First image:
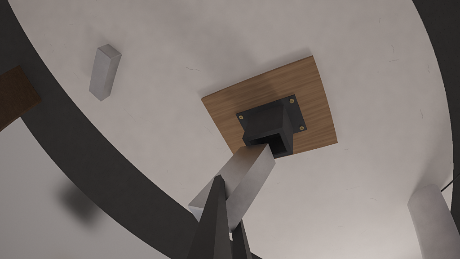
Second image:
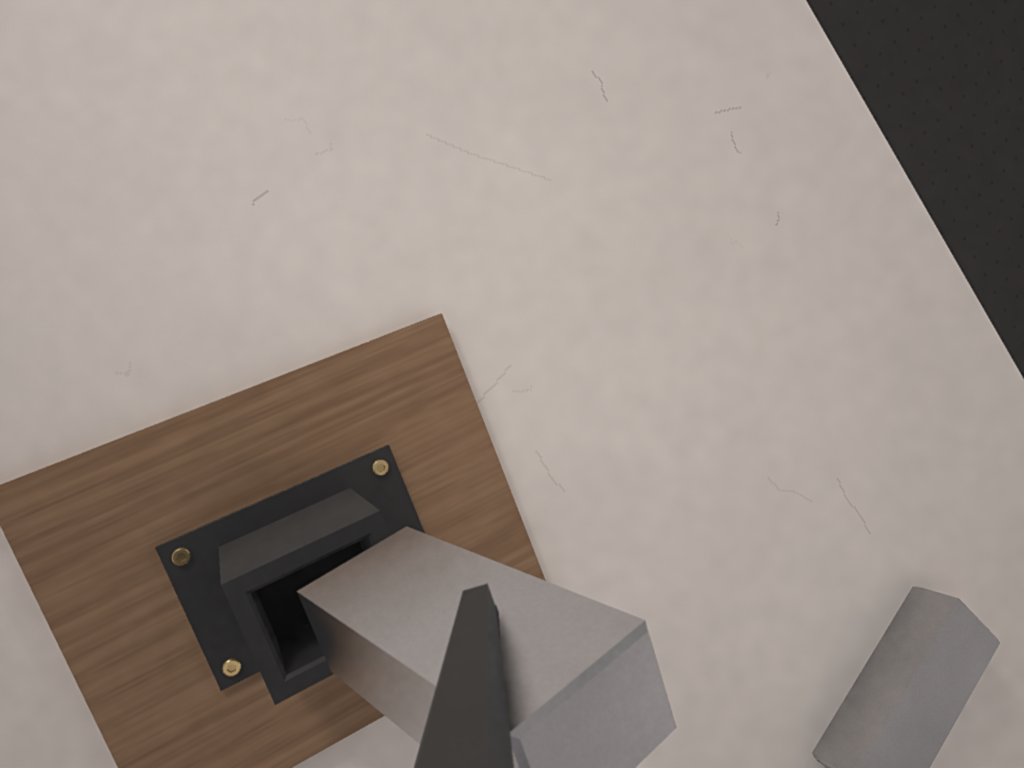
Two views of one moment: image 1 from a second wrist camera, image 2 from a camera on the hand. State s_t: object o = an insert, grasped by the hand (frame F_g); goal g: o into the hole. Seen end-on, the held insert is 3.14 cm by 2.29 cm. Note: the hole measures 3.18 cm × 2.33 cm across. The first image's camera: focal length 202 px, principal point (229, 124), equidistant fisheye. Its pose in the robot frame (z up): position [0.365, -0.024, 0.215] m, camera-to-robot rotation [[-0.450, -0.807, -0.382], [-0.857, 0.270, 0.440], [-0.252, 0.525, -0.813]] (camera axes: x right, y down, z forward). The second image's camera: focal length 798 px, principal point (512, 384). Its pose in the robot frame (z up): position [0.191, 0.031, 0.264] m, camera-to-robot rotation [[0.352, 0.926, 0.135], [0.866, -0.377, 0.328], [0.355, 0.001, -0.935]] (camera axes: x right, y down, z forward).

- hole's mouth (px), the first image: (267, 146)
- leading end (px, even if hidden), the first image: (258, 154)
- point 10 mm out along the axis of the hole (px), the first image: (266, 152)
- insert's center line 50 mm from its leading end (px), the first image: (233, 188)
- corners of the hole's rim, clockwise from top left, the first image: (248, 141), (279, 133), (286, 151), (257, 158)
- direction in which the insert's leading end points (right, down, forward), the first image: [0.51, -0.45, 0.74]
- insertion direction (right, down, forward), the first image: [0.25, -0.53, 0.81]
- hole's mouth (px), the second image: (328, 605)
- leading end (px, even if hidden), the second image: (367, 595)
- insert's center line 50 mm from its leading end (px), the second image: (479, 660)
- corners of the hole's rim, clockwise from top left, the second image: (250, 594), (369, 537), (402, 616), (286, 676)
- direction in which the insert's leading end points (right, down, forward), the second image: [-0.59, -0.05, 0.80]
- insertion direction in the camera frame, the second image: [-0.35, 0.00, 0.93]
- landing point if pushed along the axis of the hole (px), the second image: (361, 587)
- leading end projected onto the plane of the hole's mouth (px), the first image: (259, 148)
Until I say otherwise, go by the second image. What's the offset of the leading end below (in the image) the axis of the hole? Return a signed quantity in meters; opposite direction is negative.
-0.004
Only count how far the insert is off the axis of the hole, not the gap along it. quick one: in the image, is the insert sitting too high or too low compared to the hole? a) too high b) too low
a
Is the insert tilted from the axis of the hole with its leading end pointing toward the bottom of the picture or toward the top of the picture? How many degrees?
up, 3 deg
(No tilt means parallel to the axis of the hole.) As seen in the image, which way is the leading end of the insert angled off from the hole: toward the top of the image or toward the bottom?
top
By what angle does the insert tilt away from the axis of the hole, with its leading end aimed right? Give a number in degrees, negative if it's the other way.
-16
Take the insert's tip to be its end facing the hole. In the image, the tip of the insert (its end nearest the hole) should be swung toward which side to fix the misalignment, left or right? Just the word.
right
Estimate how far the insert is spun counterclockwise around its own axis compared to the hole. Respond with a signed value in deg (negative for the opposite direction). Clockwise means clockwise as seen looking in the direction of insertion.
1
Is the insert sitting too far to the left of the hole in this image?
No
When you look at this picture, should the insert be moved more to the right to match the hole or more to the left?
left
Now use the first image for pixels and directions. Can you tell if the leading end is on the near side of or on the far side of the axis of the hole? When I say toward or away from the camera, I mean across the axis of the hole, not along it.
far side
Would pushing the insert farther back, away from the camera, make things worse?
Yes
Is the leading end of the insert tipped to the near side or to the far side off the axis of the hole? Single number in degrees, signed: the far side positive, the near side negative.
0
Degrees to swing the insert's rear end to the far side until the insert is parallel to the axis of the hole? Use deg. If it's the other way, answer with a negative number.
0
